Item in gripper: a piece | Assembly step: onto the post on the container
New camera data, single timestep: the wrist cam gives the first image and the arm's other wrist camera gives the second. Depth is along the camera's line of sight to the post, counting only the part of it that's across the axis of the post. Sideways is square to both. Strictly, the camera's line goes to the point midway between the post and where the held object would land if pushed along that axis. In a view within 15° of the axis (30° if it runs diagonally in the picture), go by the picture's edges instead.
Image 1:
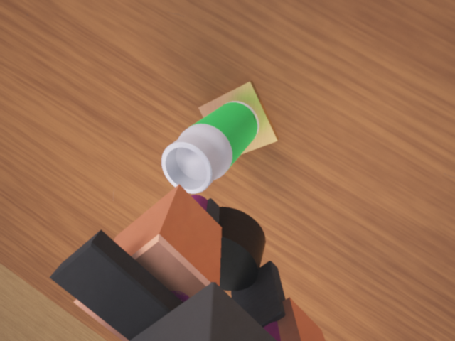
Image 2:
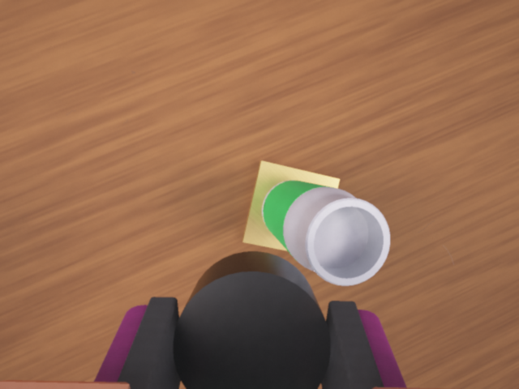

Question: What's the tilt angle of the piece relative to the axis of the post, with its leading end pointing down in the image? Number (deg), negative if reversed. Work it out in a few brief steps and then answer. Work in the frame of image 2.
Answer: Leading end at (252, 313)
10 mm back along its center line: (252, 331)
If it were straight, that would be at (258, 331)
The difference has a component of 0.4 px up in the image
At about 3.95 px/mm, that's 0.4 / 3.95 = 0.1 mm
Its back end leans asin(0.1 / 10) = 1° that way, so its leading end points down in the image
So: 1
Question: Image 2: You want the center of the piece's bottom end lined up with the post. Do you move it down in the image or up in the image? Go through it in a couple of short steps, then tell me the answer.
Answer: Leading end at (252, 313), post at (349, 242)
Gap along the axis ≈ 22.0 mm
Pushed straight on, it lands at (244, 285)
Its miss has a component of 37.8 px down in the image
Scale that way ≈ 2.87 px/mm
Offset = 37.8 / 2.87 = 13.2 mm
So: up
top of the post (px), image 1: (185, 169)
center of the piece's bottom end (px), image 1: (229, 234)
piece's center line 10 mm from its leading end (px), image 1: (223, 250)
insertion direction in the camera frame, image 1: [0.36, -0.43, 0.83]
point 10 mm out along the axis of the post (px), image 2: (361, 250)
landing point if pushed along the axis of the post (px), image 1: (244, 210)
